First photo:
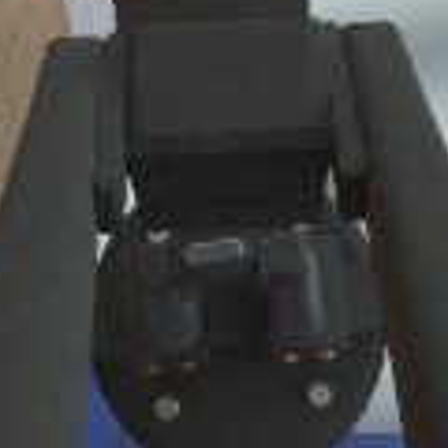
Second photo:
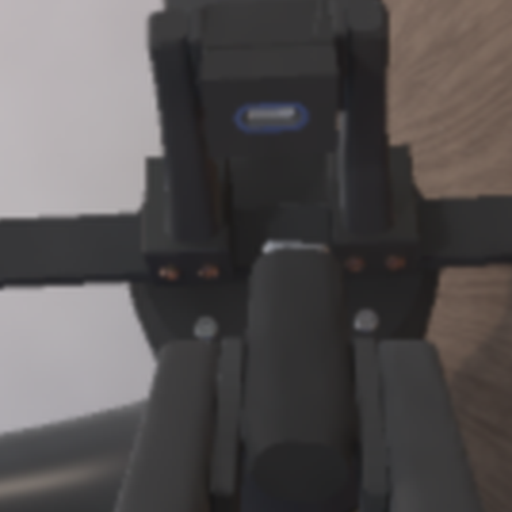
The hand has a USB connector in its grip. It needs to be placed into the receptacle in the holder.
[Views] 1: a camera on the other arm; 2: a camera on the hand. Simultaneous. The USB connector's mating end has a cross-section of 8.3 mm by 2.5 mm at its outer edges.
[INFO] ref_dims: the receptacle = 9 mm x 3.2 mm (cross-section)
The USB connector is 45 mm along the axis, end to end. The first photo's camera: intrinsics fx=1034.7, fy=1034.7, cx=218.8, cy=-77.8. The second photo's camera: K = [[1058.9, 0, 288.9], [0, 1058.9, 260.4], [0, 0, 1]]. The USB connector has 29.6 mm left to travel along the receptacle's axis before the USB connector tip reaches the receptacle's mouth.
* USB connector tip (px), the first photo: (213, 251)
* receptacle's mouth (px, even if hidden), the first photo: (229, 169)
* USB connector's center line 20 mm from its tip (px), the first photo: (218, 253)
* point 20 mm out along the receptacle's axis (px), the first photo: (232, 225)
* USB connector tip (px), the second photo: (296, 251)
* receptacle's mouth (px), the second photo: (271, 117)
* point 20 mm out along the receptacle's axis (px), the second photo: (274, 202)
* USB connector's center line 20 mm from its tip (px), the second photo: (298, 331)
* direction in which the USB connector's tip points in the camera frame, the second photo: [0.00, -0.44, 0.90]
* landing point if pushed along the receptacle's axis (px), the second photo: (290, 118)
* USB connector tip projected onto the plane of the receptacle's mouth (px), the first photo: (205, 173)

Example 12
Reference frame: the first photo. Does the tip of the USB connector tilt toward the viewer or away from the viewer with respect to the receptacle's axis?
toward

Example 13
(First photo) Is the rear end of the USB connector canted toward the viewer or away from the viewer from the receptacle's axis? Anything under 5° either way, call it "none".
away

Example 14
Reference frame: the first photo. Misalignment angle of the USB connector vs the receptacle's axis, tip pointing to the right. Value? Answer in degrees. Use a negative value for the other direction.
-1

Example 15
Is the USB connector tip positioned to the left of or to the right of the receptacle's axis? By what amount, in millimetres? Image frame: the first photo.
3 mm left

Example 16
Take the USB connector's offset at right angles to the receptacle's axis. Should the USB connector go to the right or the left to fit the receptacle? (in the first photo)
It should go to the right.

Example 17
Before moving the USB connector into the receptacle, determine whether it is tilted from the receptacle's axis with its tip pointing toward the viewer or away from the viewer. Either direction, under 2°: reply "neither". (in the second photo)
away

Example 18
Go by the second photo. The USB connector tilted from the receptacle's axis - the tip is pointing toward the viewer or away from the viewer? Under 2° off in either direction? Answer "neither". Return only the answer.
away
